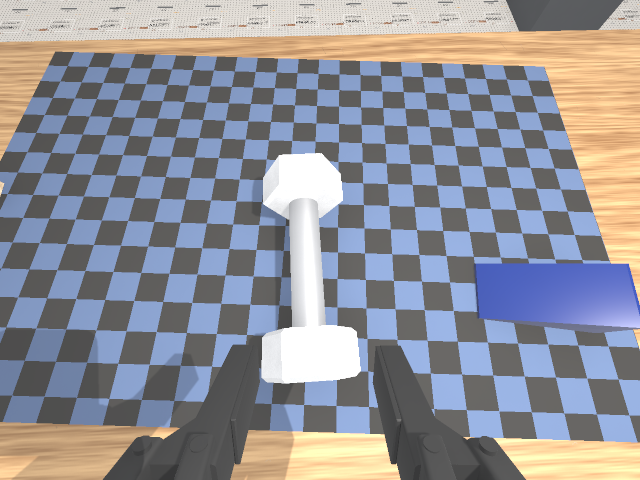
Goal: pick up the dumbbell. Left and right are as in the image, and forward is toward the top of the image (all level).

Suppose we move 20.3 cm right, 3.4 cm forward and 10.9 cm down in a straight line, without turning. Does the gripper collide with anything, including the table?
Yes
